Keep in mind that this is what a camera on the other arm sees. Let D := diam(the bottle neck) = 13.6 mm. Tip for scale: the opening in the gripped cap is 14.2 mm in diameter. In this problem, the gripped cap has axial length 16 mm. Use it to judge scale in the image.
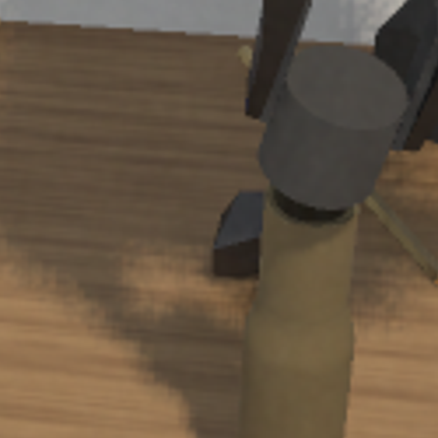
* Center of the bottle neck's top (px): (311, 197)
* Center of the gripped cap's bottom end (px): (315, 167)
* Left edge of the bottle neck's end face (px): (265, 192)
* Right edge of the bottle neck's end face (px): (359, 202)
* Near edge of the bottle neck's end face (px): (309, 227)
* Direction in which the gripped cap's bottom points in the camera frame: [-0.10, 0.75, 0.66]
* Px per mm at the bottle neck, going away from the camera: 4.4
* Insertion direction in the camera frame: [0.08, 0.81, 0.58]
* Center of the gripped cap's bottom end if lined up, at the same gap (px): (316, 145)
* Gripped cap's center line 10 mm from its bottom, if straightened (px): (320, 112)
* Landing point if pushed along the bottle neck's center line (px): (311, 219)
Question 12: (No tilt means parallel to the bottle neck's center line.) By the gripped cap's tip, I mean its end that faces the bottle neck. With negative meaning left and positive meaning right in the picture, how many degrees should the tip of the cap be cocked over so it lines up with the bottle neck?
11°
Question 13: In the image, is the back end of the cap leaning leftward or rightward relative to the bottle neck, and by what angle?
Rightward, 11°
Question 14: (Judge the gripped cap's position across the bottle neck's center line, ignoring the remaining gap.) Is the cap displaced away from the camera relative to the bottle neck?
No
